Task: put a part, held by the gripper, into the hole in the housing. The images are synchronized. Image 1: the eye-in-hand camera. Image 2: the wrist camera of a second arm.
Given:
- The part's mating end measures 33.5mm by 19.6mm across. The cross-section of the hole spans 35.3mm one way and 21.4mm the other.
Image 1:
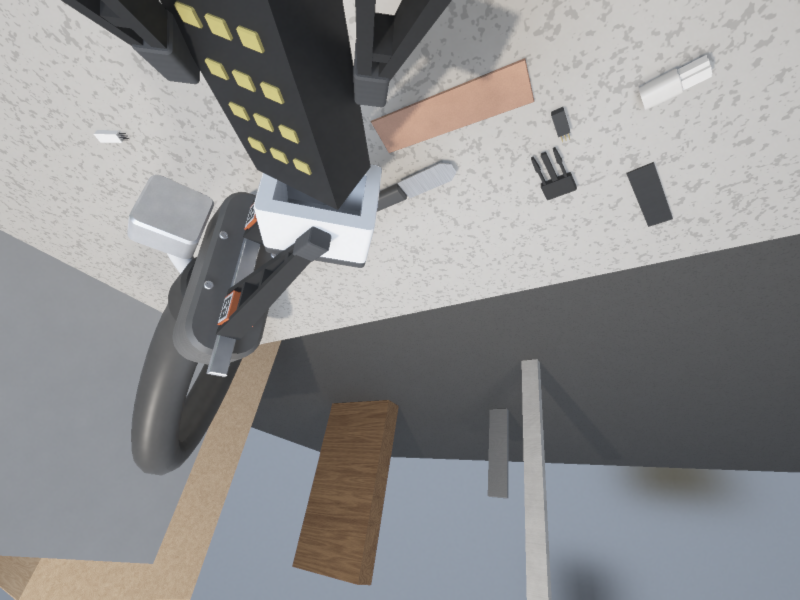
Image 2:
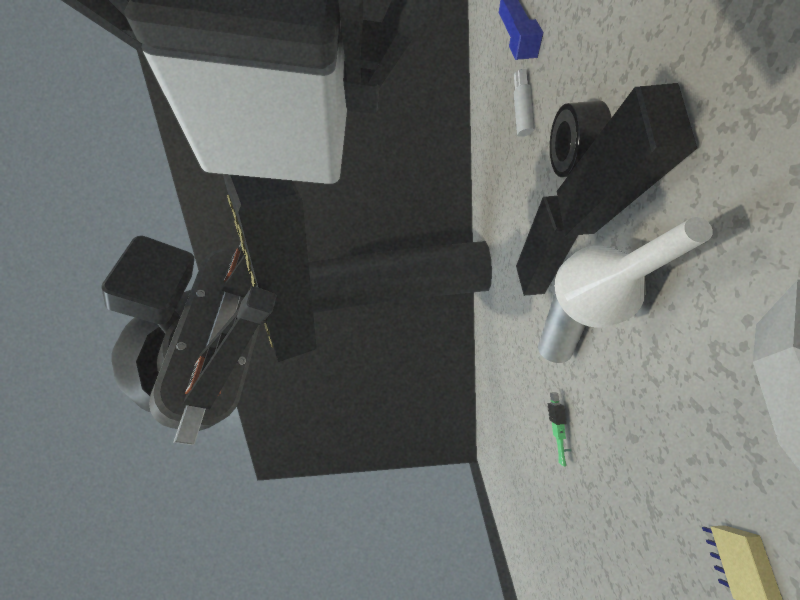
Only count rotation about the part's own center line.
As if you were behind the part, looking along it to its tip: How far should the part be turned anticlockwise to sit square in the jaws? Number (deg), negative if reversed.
29.4
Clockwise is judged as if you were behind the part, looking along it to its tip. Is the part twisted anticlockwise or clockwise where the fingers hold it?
Clockwise
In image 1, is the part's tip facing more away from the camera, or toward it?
Away
